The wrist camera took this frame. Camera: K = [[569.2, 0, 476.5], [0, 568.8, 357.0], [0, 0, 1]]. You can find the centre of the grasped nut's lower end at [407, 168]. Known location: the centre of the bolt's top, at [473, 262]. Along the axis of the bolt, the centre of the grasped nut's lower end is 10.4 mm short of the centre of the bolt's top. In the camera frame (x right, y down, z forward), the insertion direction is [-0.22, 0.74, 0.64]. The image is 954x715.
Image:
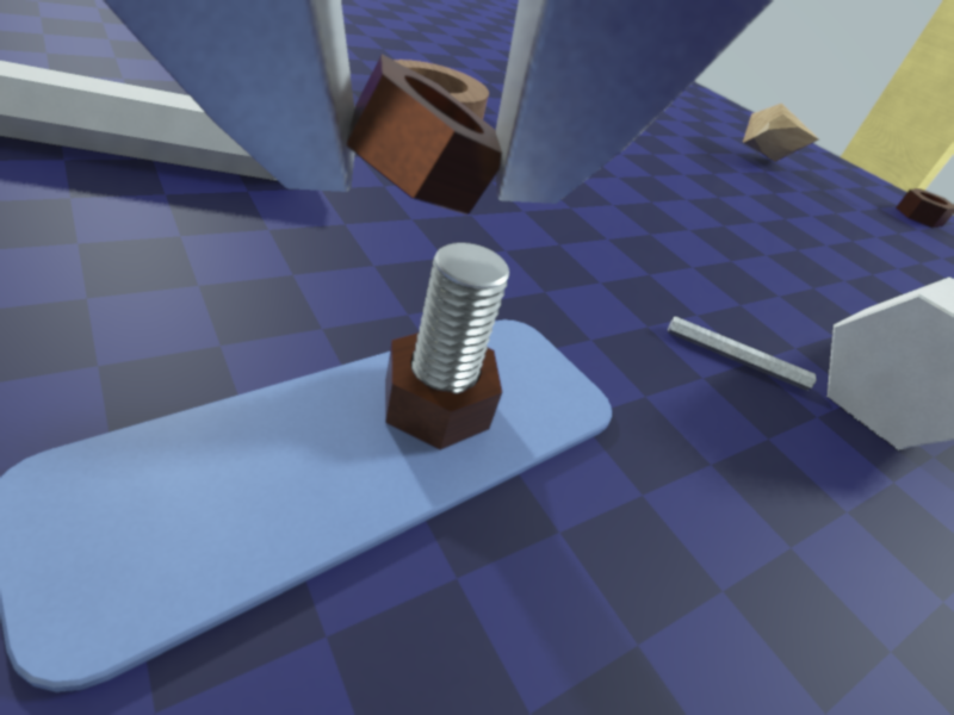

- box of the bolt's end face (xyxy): [435, 242, 509, 284]
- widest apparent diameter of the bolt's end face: 75 px
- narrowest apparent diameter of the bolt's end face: 39 px
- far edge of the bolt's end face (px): [474, 243]

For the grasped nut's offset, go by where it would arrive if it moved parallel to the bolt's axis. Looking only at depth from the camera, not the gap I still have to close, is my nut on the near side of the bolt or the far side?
It's on the far side.
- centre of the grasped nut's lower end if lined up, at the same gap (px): [489, 200]
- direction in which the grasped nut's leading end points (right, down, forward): [-0.55, 0.69, 0.46]
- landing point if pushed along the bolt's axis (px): [398, 231]

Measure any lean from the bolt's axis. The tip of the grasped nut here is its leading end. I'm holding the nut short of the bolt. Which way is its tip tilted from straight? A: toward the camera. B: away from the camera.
A

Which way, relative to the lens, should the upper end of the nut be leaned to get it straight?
Toward the lens
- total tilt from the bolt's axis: 22°
